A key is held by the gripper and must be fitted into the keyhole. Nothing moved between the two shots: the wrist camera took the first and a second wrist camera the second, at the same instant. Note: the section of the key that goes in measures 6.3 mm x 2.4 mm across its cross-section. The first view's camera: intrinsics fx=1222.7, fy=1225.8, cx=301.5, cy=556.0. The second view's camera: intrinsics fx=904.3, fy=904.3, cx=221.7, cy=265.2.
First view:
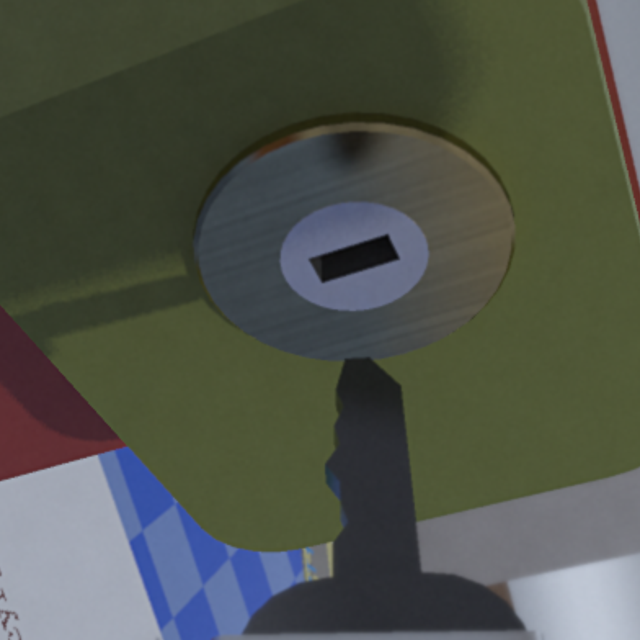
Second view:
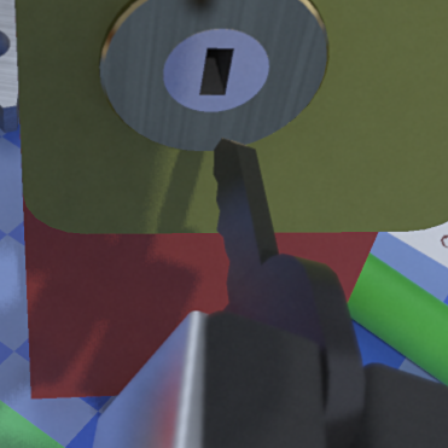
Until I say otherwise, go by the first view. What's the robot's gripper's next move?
Twist the key 21 degrees counterclockwise, as seen from its tail end. Then guide it straight in.
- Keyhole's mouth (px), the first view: (354, 258)
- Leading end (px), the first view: (357, 368)
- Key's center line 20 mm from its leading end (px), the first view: (376, 589)
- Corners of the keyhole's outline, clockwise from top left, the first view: (307, 258), (388, 233), (400, 259), (321, 283)
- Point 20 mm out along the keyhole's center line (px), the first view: (363, 454)
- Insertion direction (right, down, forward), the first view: [-0.01, -0.85, 0.52]
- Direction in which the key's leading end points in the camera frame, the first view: [-0.04, -0.84, 0.53]
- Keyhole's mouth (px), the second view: (216, 72)
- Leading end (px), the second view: (227, 146)
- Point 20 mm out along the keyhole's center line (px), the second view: (240, 202)
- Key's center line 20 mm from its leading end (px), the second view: (256, 294)
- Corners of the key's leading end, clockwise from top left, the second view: (222, 137), (241, 143), (232, 155), (213, 149)
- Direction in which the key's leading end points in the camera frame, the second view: [-0.13, -0.77, 0.62]
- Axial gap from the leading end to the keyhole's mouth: 11.9 mm
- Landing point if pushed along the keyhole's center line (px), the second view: (213, 72)
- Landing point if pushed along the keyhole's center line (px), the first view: (352, 256)

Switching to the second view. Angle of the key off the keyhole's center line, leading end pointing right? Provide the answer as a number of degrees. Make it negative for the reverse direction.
0
